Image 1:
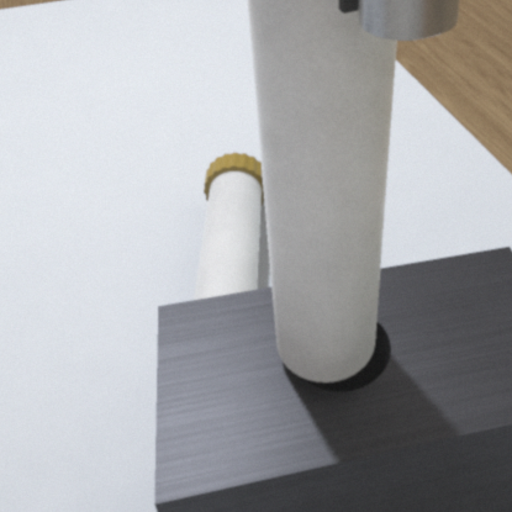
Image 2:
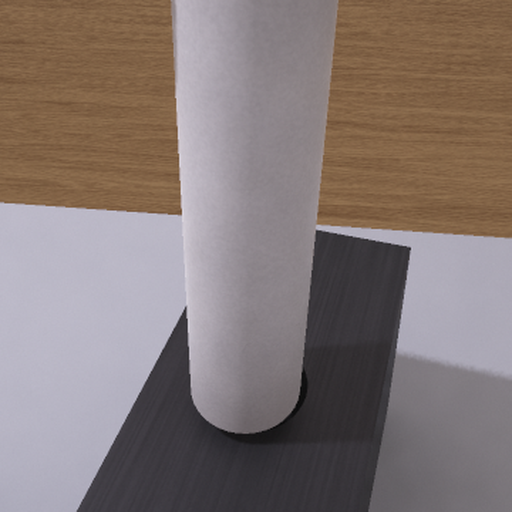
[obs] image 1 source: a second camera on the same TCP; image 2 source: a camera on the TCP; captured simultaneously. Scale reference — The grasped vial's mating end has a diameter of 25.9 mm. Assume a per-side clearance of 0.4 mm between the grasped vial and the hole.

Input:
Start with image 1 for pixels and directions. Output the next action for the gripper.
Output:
Swing the grasped vial's upper end 2° farther from the camera, pivoting on its tip. Move the grasped vial 3.9 mm right. Then push it straight in.
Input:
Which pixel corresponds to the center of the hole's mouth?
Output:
(340, 347)
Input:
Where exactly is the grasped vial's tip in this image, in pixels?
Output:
(326, 340)
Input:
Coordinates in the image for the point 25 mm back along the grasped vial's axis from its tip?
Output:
(325, 277)
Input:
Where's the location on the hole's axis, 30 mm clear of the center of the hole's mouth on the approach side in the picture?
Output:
(339, 268)
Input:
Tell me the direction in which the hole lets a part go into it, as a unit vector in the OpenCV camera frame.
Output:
[0.00, 0.81, 0.59]
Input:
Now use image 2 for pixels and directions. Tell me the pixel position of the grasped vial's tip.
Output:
(245, 387)
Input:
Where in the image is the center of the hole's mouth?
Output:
(253, 383)
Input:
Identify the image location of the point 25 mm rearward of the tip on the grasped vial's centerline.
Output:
(247, 315)
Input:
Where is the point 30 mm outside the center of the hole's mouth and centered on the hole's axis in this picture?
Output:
(249, 298)
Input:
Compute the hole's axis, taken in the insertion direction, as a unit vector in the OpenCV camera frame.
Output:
[0.00, 0.81, 0.59]
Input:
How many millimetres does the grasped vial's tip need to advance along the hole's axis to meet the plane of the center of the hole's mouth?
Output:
3.4 mm
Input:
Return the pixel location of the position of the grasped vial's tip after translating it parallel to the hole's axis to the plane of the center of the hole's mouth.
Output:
(246, 396)
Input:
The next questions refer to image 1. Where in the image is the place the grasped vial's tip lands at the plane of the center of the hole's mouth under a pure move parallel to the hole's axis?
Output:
(326, 348)
